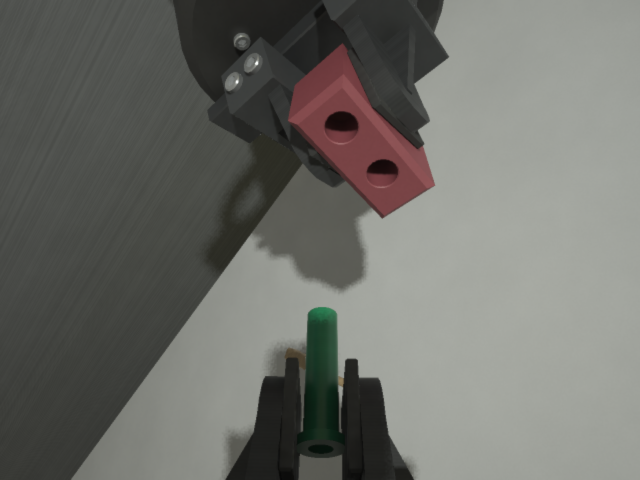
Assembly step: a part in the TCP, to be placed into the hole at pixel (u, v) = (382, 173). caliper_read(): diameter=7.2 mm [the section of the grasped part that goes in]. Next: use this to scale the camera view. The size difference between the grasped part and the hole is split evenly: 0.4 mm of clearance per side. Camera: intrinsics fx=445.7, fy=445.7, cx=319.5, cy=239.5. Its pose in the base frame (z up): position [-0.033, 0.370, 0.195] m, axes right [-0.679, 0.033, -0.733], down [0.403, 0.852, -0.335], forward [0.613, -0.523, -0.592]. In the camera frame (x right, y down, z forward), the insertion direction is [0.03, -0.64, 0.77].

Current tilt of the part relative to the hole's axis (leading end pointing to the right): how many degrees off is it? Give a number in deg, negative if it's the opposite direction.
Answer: 0
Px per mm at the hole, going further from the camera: 3.5
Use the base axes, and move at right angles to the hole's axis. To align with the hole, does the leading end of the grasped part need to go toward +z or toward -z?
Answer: +z
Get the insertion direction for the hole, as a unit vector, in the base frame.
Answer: [0.19, -0.94, -0.26]
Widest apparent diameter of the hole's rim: 32 px
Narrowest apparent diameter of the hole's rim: 27 px
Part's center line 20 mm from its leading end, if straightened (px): (319, 391)
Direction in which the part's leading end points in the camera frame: [0.01, -0.71, 0.70]
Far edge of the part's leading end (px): (323, 324)
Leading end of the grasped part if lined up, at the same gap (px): (392, 240)
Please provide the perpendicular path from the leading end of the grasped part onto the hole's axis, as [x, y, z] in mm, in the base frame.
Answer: [-26.3, -6.7, 4.8]
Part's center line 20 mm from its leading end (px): (321, 395)
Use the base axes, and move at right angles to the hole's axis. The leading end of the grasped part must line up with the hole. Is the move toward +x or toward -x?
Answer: -x
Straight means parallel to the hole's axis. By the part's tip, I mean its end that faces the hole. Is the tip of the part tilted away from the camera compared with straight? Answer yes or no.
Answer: no
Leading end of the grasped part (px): (322, 315)
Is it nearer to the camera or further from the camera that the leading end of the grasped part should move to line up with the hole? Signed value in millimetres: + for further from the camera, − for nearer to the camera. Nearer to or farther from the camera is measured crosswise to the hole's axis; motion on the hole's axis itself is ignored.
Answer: -22
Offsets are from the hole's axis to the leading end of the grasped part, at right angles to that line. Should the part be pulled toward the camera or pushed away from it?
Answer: pulled
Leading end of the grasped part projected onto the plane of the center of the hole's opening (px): (324, 245)
